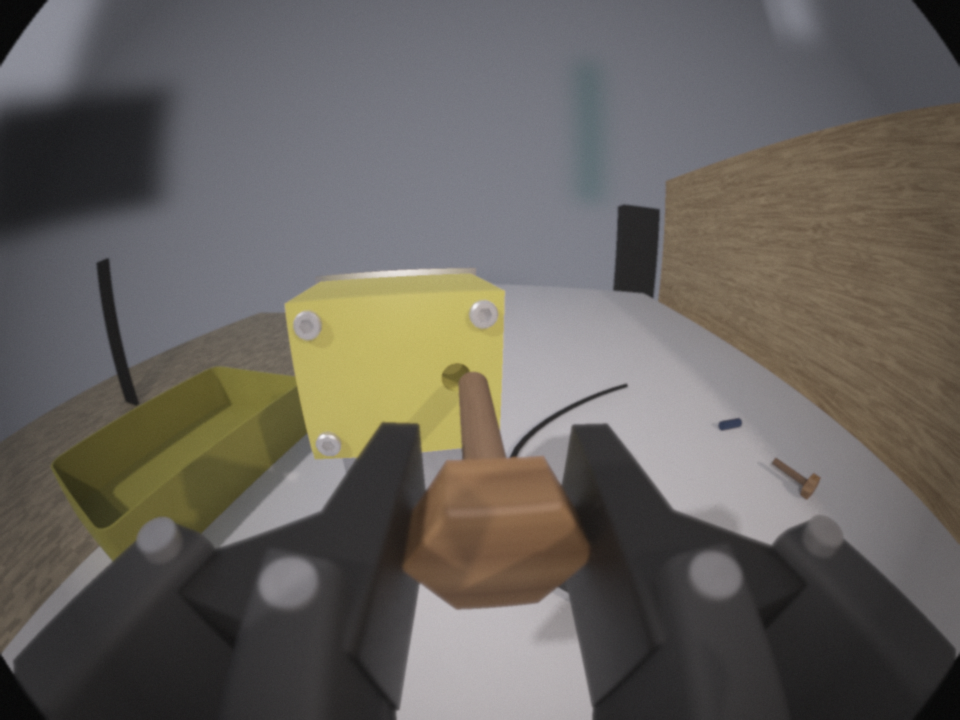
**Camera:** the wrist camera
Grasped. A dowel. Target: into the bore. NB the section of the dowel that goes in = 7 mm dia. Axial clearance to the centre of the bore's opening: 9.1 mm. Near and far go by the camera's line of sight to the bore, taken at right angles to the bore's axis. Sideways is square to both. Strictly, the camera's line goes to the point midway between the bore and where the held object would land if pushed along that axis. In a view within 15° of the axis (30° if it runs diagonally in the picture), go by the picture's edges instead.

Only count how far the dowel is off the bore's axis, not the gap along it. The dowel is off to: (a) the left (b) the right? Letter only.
b
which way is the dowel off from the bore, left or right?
right
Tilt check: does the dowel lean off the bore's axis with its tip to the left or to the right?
Right
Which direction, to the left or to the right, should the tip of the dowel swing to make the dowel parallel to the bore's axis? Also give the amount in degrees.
8 degrees left
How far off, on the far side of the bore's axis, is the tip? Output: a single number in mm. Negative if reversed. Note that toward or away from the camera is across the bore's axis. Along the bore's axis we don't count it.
-0.5
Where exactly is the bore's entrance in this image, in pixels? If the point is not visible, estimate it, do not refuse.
(456, 377)
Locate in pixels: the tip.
(473, 385)
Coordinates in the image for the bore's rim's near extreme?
(450, 364)
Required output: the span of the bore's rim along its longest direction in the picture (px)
31
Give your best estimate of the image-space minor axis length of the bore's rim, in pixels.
28
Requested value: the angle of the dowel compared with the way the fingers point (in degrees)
5
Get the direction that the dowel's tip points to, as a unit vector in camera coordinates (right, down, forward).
[-0.08, -0.34, 0.94]
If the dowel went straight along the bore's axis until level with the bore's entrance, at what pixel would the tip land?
(465, 371)
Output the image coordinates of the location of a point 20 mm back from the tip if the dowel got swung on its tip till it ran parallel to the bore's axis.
(496, 430)
